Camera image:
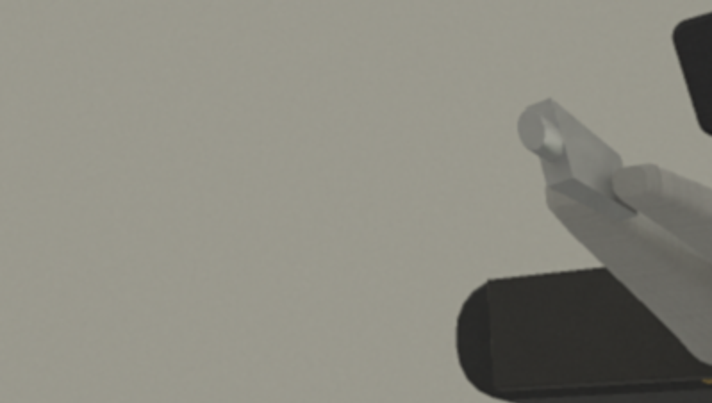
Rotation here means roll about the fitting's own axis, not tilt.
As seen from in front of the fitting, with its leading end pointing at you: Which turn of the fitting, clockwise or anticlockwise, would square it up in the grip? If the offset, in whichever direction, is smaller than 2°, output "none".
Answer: Clockwise
